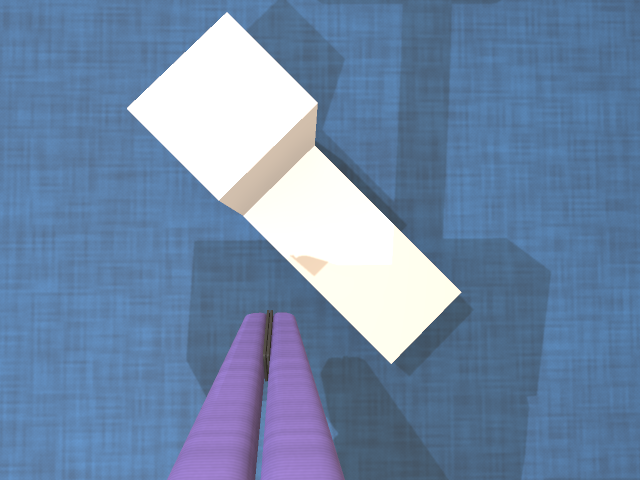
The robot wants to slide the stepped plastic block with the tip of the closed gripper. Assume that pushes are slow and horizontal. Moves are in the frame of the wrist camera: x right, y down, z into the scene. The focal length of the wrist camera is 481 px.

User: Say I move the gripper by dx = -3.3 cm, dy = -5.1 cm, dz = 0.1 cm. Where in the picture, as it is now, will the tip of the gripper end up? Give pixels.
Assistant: (150, 137)

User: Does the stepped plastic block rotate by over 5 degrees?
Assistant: No.
